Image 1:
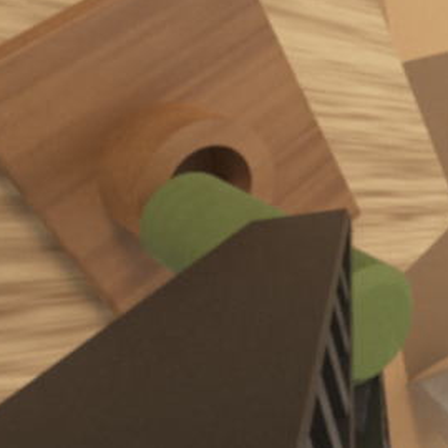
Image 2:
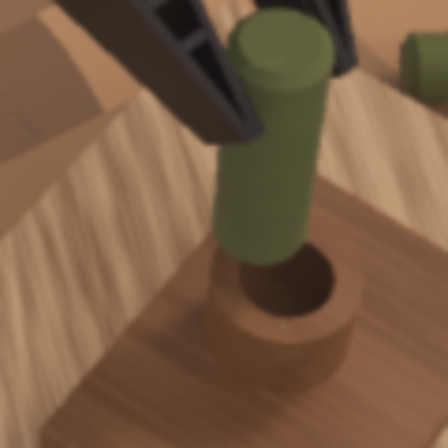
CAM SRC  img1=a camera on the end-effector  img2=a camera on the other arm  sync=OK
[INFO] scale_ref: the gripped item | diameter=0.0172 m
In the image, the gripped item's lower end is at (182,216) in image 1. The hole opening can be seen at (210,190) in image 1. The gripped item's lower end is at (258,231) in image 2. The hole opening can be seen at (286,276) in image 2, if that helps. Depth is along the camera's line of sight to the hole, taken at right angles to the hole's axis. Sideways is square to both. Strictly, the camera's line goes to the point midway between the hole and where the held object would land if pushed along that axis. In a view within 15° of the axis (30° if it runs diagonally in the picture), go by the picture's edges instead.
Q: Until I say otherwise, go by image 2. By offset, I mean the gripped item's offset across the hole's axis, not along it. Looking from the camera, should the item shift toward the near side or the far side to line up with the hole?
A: Near side

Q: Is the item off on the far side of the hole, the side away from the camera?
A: Yes

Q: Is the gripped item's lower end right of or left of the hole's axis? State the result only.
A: Left

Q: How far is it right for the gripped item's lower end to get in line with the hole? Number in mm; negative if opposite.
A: 6
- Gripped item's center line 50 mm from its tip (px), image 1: (358,321)
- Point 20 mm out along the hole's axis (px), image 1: (268,219)
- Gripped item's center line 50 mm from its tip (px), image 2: (279,54)
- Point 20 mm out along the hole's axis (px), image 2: (297,213)
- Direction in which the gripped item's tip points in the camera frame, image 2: [0.03, 0.38, 0.92]
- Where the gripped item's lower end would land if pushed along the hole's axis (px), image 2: (256,246)
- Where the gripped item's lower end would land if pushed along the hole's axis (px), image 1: (169,208)
